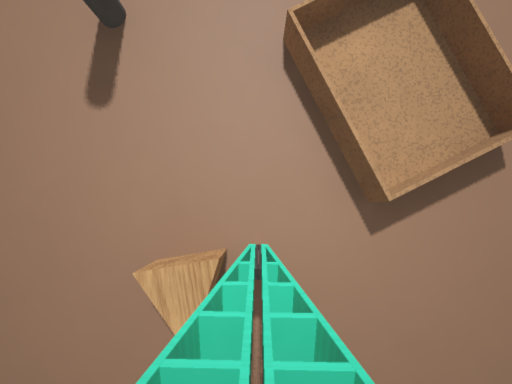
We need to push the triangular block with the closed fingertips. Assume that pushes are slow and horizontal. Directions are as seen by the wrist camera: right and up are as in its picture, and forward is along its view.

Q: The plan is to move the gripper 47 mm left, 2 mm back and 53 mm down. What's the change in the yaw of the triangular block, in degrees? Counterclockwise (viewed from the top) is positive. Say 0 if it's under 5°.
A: -19
